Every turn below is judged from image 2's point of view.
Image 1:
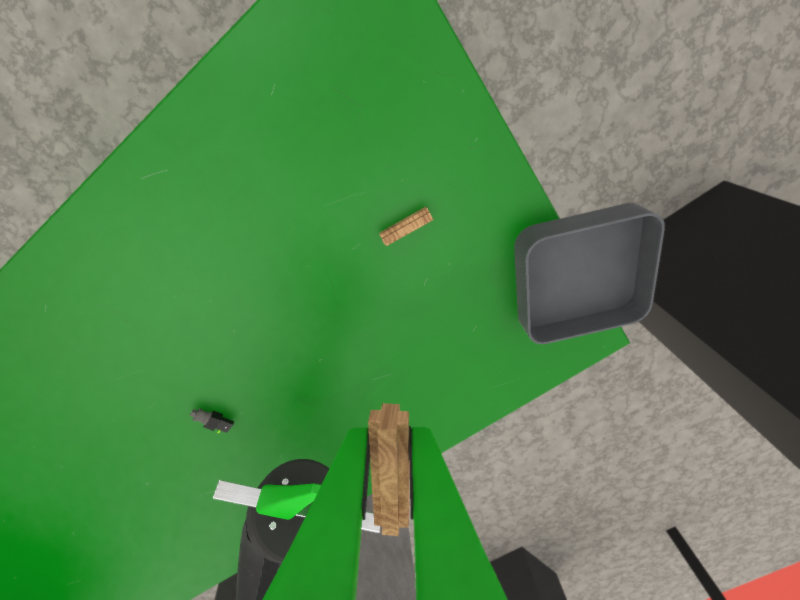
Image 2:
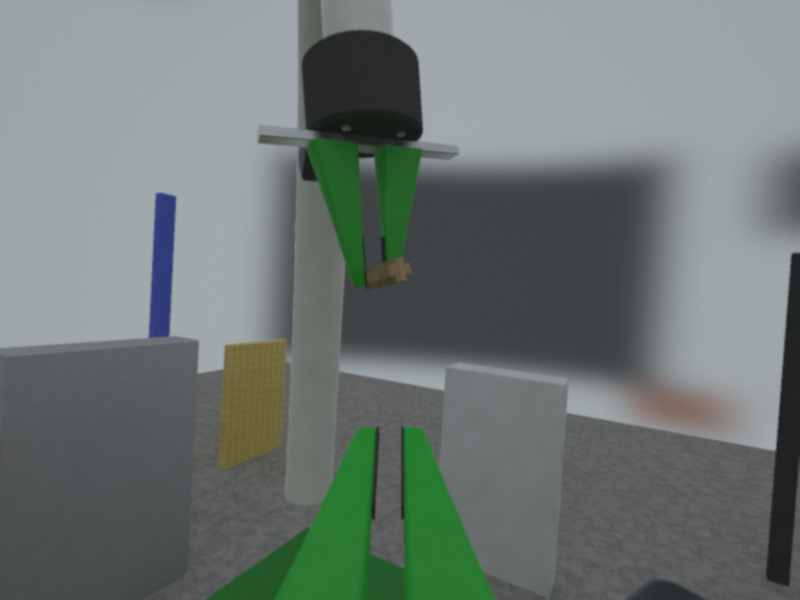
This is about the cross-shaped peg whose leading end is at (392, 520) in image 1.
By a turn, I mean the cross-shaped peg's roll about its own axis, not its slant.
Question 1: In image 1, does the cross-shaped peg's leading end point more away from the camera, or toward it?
Away
